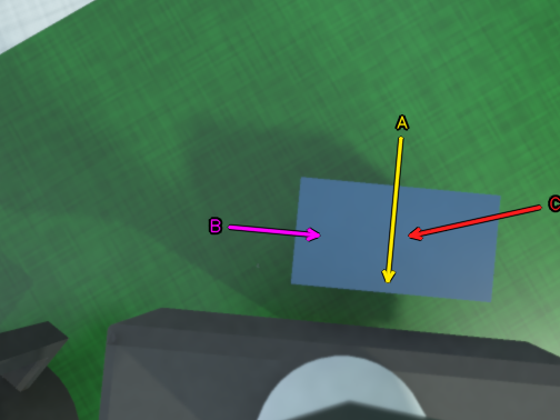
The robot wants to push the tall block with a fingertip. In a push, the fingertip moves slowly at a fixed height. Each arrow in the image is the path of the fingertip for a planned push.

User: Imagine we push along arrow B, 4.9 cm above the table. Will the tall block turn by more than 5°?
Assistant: No.
